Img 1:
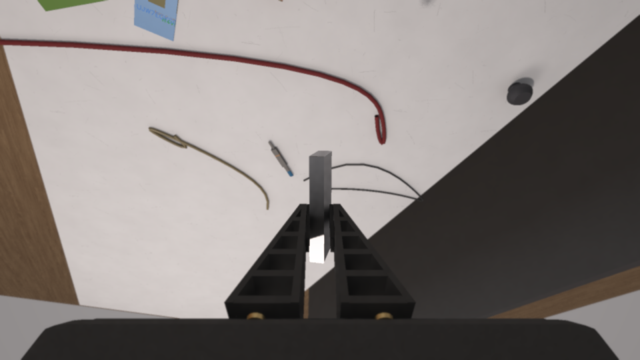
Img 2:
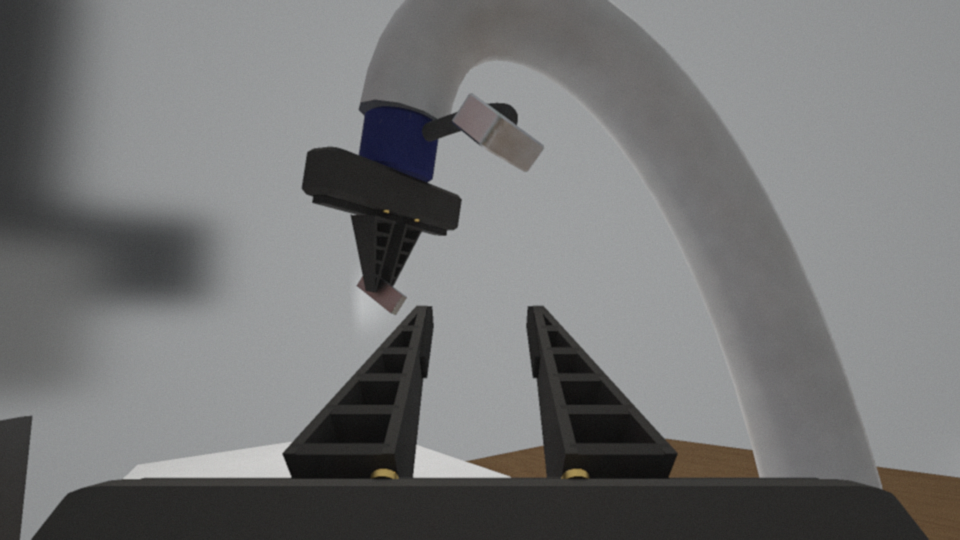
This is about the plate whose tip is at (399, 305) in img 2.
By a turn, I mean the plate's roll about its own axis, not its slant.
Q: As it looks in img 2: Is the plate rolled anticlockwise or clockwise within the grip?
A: Clockwise

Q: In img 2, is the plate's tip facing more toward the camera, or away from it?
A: Toward

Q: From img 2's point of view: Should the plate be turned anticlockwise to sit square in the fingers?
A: Yes

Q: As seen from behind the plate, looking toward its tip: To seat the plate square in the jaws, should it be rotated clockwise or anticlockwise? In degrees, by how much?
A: 13° clockwise
